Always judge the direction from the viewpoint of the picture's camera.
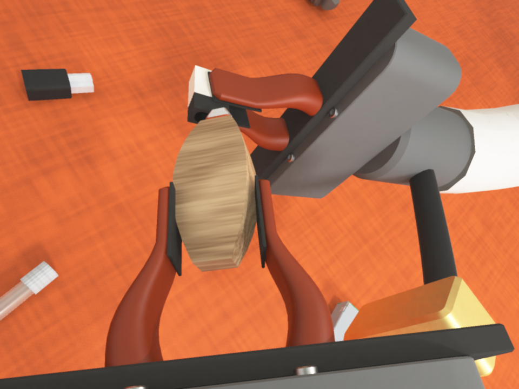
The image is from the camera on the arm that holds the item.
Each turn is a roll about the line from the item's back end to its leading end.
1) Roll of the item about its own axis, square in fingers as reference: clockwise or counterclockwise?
Counterclockwise
